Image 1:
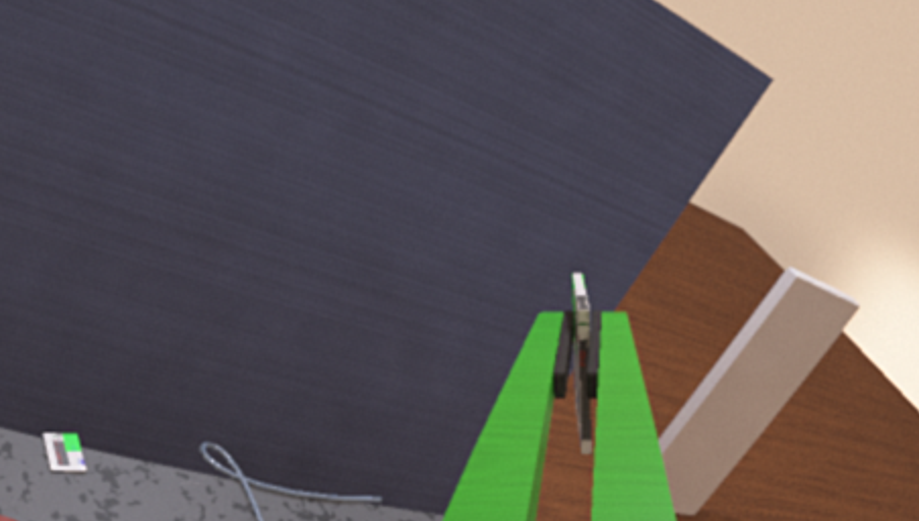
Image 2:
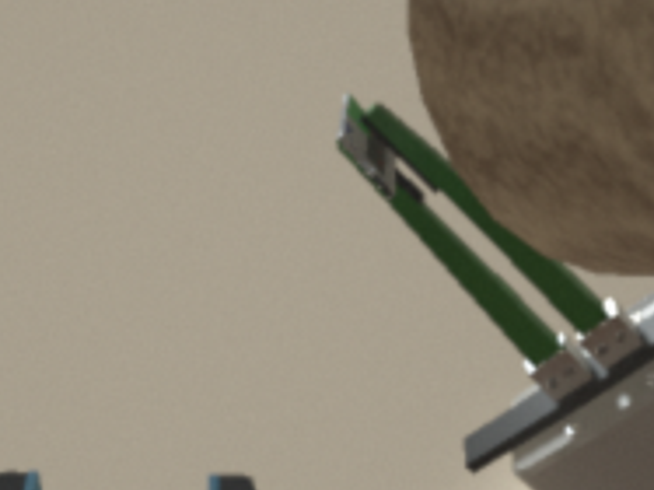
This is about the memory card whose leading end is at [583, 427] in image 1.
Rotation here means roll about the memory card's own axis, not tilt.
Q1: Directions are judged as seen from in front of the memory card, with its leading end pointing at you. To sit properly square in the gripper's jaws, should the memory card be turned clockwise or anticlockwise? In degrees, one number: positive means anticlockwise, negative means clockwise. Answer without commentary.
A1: 6
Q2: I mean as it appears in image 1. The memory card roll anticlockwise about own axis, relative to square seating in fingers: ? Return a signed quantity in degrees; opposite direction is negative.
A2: 6
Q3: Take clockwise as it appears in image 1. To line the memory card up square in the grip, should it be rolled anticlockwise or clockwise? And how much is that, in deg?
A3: 6 deg clockwise
